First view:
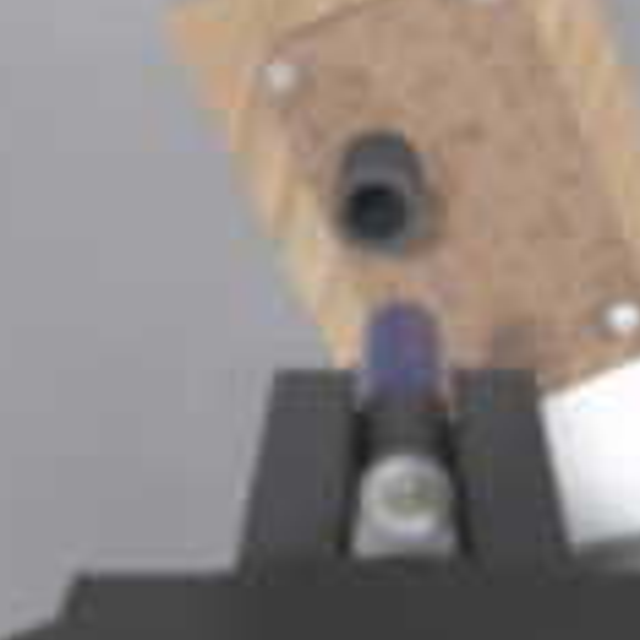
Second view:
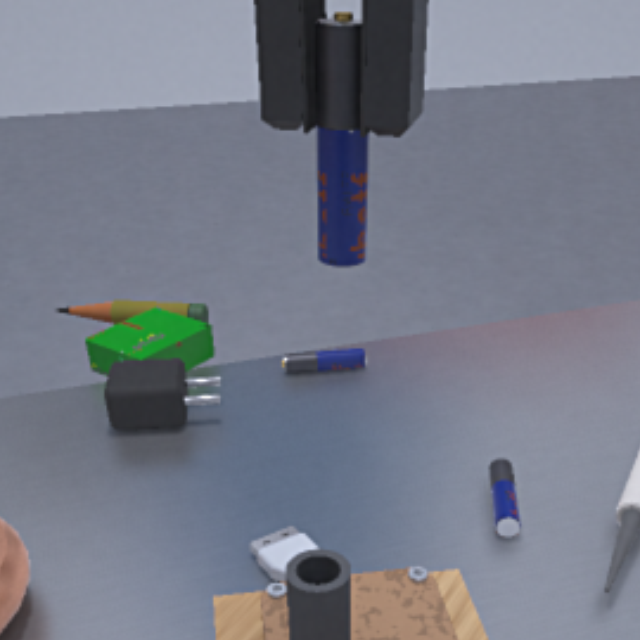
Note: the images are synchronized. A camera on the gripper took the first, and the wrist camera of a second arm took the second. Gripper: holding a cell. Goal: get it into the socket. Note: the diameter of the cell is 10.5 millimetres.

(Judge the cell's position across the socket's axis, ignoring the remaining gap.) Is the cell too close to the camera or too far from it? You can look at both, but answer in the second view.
Too far

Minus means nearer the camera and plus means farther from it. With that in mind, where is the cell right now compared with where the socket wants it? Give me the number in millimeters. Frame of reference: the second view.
+6.8 mm

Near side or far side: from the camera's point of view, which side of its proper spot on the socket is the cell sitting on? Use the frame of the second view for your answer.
Far side

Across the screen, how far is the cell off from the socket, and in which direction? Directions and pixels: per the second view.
7.1 mm to the right

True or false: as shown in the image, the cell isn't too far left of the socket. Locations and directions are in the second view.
True

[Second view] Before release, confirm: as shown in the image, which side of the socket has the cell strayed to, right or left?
Right
